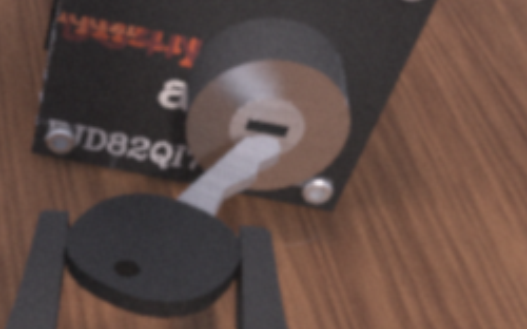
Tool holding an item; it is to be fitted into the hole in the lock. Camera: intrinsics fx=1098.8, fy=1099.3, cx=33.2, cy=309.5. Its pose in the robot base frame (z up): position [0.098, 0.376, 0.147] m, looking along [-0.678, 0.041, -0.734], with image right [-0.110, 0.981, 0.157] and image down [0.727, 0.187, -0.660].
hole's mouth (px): x=266, y=128
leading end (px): x=271, y=143
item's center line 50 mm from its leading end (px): x=120, y=281
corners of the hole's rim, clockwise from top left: x=248, y=118, x=289, y=126, x=285, y=138, x=244, y=129
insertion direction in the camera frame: [0.11, -0.73, 0.68]
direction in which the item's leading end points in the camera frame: [0.59, -0.51, 0.63]
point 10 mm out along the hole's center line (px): x=268, y=163
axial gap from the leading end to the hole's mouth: 5.1 mm
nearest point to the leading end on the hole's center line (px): x=267, y=145
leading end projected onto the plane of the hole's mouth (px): x=270, y=125
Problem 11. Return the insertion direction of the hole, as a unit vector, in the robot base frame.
[-1.00, 0.00, 0.00]
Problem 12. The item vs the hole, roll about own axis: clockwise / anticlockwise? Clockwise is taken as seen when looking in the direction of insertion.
anticlockwise
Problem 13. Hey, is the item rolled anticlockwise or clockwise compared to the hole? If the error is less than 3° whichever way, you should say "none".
anticlockwise
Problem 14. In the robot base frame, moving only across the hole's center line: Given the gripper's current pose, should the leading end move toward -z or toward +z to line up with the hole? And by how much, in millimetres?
-z, 0.8 mm
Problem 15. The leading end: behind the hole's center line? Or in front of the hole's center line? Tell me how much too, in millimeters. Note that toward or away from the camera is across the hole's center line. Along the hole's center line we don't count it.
in front, 0.6 mm
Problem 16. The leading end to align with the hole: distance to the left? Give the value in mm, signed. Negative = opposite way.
0.6
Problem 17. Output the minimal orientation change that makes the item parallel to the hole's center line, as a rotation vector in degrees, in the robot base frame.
[0, 2, 30]
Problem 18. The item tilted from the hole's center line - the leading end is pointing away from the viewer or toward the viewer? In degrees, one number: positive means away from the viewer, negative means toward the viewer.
14
